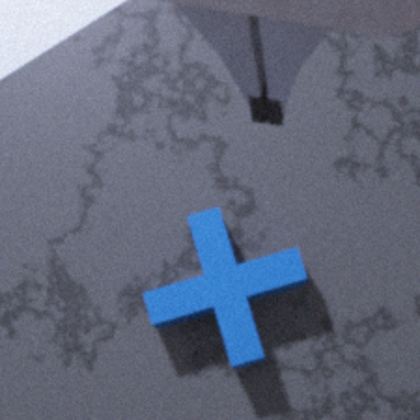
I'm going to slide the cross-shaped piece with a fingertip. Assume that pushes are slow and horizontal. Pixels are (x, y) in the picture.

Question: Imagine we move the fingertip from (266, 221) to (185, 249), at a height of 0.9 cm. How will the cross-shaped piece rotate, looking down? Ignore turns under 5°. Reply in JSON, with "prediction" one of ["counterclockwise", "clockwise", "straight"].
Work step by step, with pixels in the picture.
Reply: In the picture, it goes mostly left.
The center of mass is at (226, 288).
The push's line passes above the center of mass.
Pushing left, above the center of mass, turns it counterclockwise.
Answer: {"prediction": "counterclockwise"}
